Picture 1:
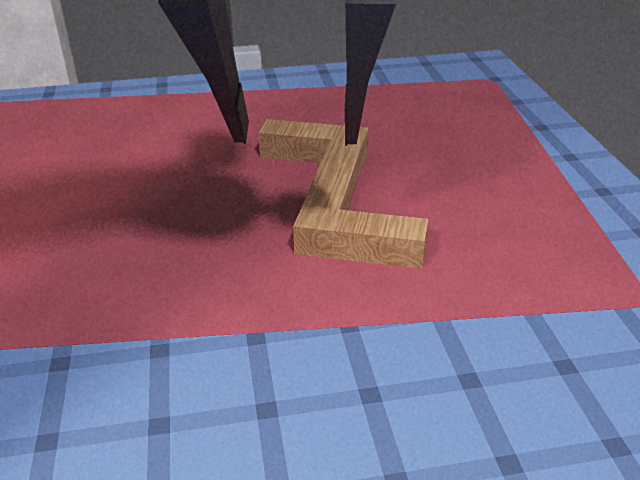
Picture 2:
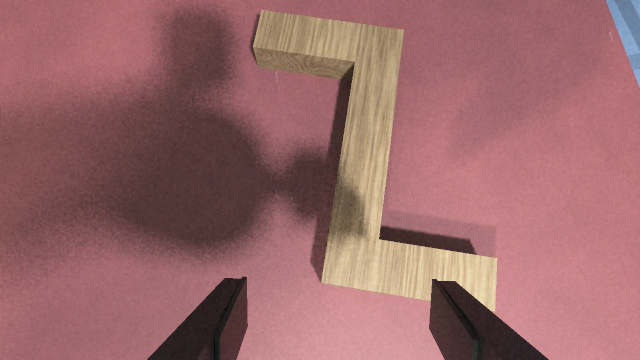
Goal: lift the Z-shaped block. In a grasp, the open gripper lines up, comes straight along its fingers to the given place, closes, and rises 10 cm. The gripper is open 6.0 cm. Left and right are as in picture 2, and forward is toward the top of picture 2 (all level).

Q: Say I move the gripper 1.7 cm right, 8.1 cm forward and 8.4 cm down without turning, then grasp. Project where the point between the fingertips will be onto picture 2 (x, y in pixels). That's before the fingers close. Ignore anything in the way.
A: (358, 152)

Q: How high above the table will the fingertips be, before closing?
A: 1.3 cm

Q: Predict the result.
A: It's held firmly, and lifts cleanly.
